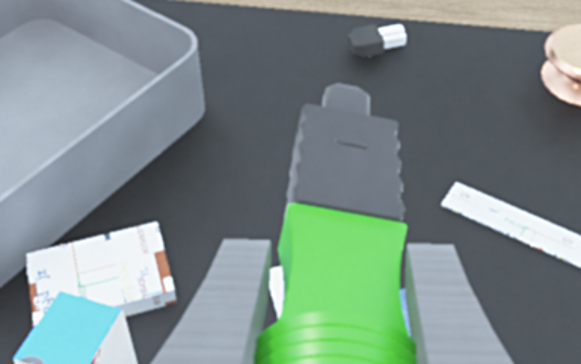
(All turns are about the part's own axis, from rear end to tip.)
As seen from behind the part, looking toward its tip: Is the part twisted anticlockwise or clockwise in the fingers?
clockwise
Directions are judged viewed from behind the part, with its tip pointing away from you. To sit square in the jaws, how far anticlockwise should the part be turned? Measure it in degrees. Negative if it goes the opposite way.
11
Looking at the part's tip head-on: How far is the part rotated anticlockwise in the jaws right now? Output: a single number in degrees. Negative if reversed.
11
